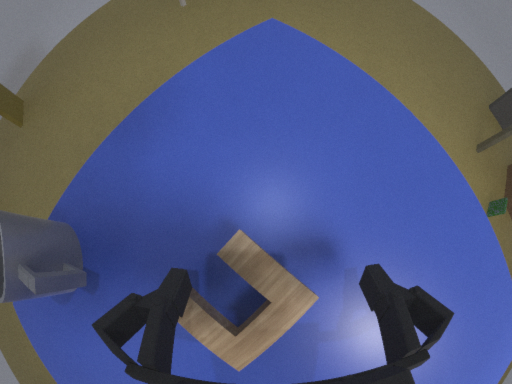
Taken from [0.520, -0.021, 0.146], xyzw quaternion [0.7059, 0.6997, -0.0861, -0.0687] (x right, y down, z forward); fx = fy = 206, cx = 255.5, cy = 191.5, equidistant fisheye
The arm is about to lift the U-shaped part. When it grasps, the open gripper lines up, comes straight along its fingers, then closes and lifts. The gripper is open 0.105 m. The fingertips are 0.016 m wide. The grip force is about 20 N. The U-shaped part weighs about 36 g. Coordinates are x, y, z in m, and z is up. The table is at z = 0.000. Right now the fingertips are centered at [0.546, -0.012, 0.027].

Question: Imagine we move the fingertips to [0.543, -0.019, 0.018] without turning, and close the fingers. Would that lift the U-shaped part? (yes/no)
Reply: no
